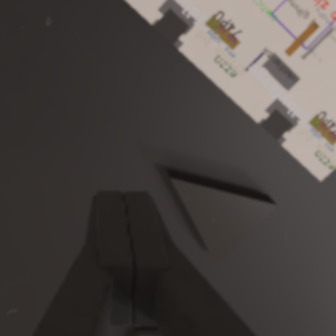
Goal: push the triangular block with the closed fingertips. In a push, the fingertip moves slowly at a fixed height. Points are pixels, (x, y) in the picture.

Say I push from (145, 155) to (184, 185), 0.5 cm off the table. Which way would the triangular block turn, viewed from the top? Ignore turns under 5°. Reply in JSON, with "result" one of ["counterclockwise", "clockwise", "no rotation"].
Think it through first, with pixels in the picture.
In the picture, it goes mostly right.
The center of mass is at (218, 211).
The push's line passes through the center of mass.
Pushing right, through the center of mass, slides it with almost no turn.
Answer: {"result": "no rotation"}
